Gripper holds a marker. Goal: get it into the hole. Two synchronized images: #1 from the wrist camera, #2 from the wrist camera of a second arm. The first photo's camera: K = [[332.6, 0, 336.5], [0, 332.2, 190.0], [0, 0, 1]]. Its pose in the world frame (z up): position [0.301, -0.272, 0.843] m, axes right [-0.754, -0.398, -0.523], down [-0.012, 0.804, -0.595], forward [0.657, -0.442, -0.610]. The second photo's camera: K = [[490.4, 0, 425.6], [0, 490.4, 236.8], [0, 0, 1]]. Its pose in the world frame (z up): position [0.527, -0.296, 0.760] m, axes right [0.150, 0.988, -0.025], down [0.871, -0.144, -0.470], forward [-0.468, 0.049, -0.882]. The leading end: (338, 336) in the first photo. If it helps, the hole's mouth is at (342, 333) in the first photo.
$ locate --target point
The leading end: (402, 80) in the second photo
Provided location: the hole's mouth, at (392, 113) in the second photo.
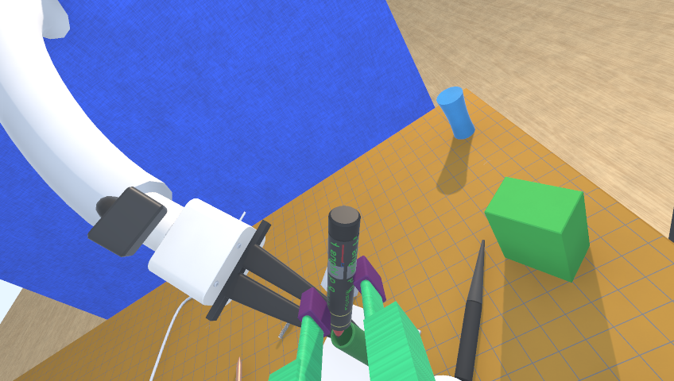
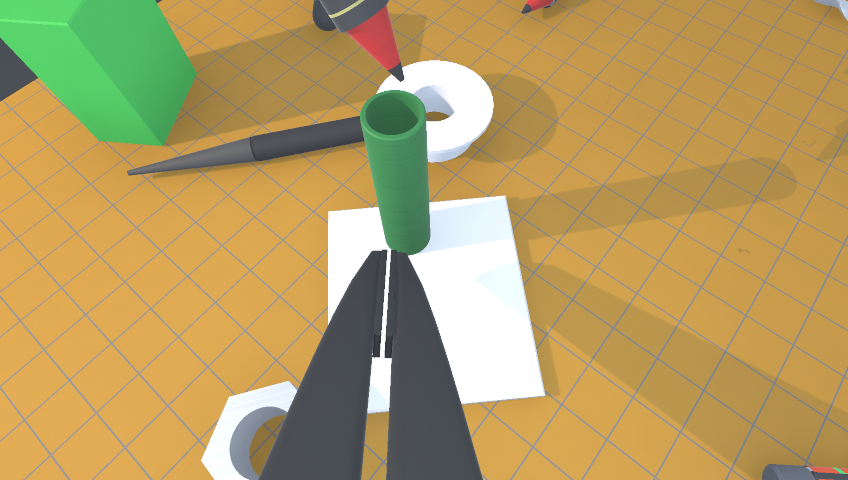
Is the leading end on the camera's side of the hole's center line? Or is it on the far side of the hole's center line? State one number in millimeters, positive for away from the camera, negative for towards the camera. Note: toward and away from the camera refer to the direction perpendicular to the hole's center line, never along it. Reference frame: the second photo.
3.8

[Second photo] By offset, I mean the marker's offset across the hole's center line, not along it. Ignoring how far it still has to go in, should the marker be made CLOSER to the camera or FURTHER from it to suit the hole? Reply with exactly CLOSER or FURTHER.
CLOSER
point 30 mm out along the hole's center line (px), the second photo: (380, 15)
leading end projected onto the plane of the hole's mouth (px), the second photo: (404, 101)

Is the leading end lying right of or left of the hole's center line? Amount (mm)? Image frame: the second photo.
right, 3.4 mm

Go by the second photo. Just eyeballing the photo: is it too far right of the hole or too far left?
It's too far right.

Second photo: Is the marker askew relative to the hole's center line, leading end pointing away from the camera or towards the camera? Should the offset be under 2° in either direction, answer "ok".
towards

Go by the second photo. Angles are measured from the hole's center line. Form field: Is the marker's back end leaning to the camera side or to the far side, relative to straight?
The back end leans 25° to the far side.
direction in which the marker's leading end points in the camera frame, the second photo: [0.48, 0.68, 0.56]
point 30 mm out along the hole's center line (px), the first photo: (315, 316)
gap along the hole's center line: 7.7 mm
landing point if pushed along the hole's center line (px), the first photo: (344, 340)
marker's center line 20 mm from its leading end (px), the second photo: (359, 6)

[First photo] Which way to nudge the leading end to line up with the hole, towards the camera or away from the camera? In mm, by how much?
away, 4.1 mm

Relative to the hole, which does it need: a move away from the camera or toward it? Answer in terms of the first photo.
away
